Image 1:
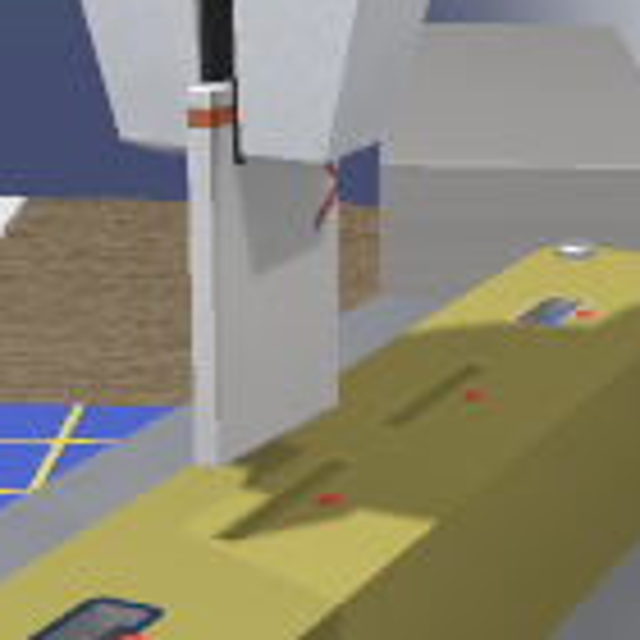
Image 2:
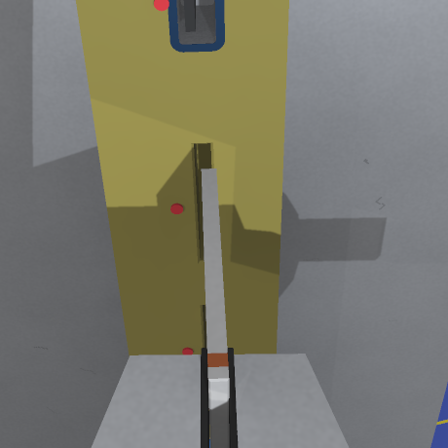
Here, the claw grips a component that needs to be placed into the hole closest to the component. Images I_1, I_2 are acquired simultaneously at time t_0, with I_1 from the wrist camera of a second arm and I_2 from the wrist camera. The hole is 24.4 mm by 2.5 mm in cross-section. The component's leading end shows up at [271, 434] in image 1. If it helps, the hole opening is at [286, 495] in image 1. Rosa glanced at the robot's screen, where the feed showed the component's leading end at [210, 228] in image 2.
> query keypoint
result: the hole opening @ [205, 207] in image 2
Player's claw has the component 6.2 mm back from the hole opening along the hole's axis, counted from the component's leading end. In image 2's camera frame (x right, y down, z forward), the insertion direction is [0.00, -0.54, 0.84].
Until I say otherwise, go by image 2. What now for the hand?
Swing the component's back end 3° towards the camera, pivoting on its leading end. Shift the component 1 mm left and 1 mm away from the camera. Then guide it straight in.
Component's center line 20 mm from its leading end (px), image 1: [268, 214]
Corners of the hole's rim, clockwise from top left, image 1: [210, 536], [330, 454], [354, 458], [236, 540]
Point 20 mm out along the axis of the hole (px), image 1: [282, 283]
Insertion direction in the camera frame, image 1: [-0.02, 0.91, 0.40]
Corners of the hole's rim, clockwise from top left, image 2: [193, 145], [210, 144], [215, 261], [200, 262]
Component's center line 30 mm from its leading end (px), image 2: [218, 424]
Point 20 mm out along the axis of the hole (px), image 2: [206, 309]
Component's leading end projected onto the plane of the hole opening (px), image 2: [209, 200]
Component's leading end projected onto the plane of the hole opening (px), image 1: [272, 498]

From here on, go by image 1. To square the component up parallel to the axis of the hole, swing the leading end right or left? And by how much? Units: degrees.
0°
